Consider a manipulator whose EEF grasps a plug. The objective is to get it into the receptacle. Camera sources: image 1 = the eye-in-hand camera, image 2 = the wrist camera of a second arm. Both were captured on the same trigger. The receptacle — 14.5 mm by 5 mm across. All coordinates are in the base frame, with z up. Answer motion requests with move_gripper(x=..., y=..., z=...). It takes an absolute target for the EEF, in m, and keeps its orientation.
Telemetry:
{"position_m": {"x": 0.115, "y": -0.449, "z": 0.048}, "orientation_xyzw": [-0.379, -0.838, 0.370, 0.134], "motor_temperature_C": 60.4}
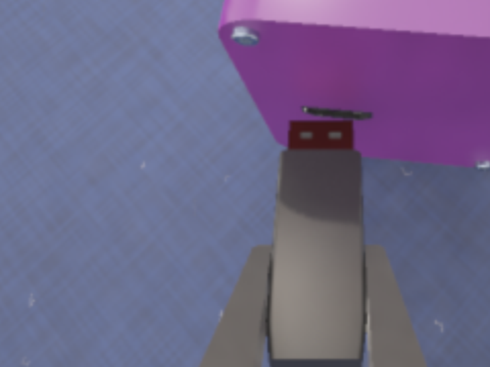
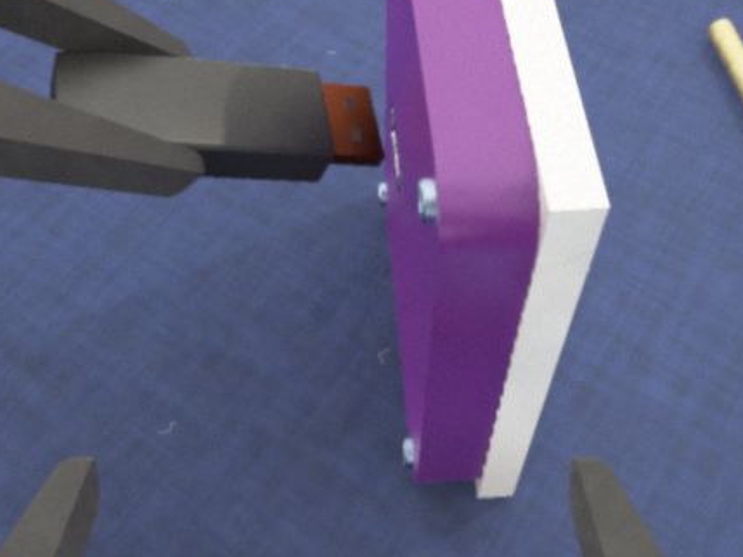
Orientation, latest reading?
[-0.379, -0.838, 0.370, 0.134]
